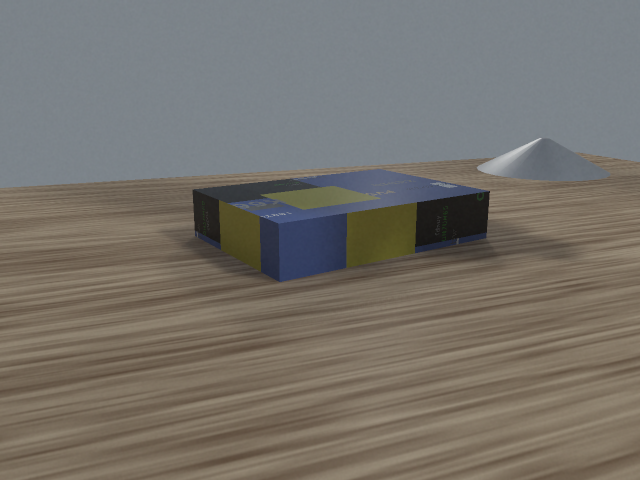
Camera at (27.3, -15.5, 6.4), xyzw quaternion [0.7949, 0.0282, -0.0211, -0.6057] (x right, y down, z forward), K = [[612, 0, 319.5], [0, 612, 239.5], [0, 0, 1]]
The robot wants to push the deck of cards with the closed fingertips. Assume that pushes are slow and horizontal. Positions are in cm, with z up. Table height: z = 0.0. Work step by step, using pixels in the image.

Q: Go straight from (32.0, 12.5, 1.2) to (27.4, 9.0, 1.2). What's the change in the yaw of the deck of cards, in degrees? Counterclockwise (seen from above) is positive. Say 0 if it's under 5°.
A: Center of mass: (340, 213)
Path: (464, 187) to (364, 201)
Looking along the push, its line passes 0.2 cm right of the center of mass.
That leaves almost no lever to turn it.
Answer: 0
